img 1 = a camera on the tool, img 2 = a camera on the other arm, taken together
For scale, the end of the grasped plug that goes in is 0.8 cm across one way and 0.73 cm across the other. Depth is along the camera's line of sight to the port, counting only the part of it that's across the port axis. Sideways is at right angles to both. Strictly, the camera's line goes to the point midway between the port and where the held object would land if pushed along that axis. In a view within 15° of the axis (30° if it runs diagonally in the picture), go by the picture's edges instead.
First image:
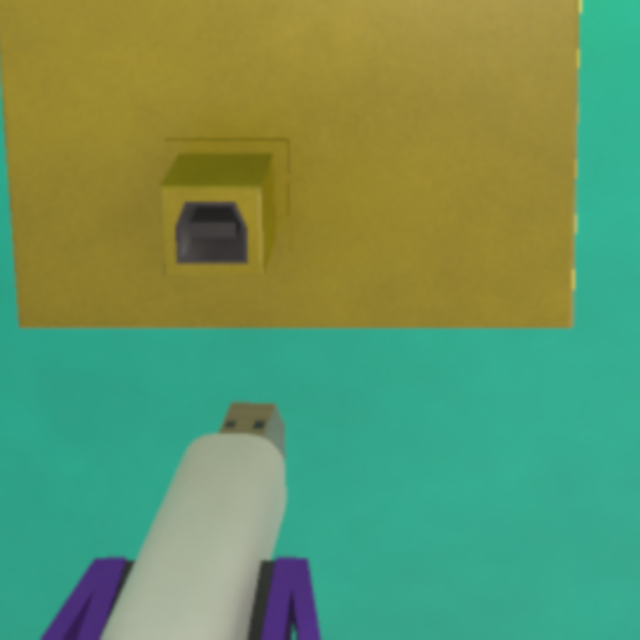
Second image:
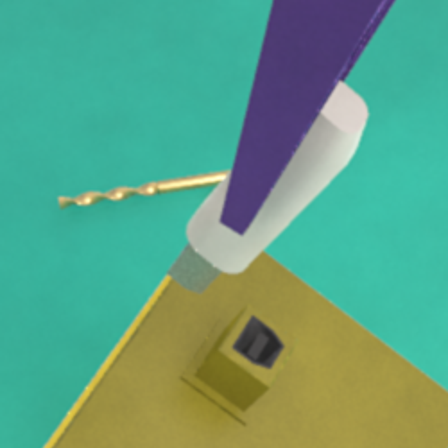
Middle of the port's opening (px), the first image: (211, 232)
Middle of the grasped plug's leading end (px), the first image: (254, 428)
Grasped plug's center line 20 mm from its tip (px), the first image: (220, 520)
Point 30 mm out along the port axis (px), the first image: (162, 342)
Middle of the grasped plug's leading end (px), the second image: (191, 272)
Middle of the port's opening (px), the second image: (259, 344)
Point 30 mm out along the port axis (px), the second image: (332, 271)
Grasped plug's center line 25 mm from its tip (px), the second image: (257, 199)
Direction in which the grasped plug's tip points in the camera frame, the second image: [-0.43, 0.32, 0.84]
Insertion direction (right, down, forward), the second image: [-0.37, 0.32, 0.87]
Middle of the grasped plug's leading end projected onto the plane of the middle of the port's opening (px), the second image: (162, 310)
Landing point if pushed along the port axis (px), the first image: (270, 367)

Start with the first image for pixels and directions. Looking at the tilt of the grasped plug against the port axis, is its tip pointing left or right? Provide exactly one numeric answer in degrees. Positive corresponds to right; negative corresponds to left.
+2.9

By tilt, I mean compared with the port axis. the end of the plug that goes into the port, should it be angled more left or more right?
left

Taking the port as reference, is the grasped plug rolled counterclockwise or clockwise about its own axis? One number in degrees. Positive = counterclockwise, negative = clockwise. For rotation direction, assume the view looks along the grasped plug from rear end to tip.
0.0

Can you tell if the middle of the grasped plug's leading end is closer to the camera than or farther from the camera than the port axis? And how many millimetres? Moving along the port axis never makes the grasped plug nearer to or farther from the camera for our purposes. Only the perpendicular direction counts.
16.3 mm farther

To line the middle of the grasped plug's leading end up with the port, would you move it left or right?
Left

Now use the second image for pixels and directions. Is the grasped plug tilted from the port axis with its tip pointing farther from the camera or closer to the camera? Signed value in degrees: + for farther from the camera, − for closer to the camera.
-2.4
